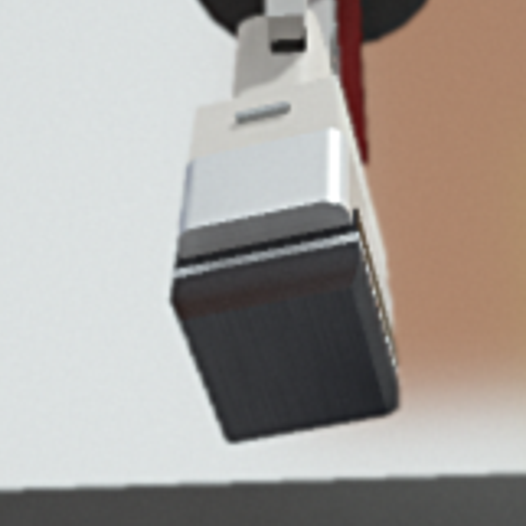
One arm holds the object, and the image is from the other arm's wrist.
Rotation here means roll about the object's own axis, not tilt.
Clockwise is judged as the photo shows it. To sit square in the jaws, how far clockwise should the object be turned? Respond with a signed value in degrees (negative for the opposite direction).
9.7
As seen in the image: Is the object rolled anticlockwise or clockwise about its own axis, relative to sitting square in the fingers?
anticlockwise
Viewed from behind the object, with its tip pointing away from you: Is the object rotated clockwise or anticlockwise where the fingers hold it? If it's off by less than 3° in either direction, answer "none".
clockwise
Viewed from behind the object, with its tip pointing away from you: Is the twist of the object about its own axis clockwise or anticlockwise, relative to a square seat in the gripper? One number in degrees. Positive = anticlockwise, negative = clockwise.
-9.7
